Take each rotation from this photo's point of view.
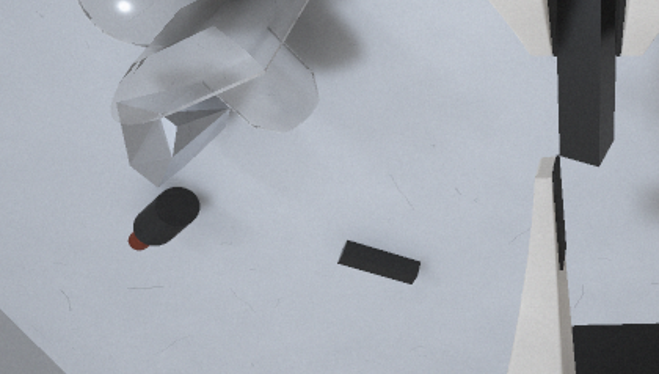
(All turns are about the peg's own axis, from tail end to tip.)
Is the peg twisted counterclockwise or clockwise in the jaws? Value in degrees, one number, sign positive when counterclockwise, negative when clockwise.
-22

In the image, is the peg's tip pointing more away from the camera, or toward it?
away
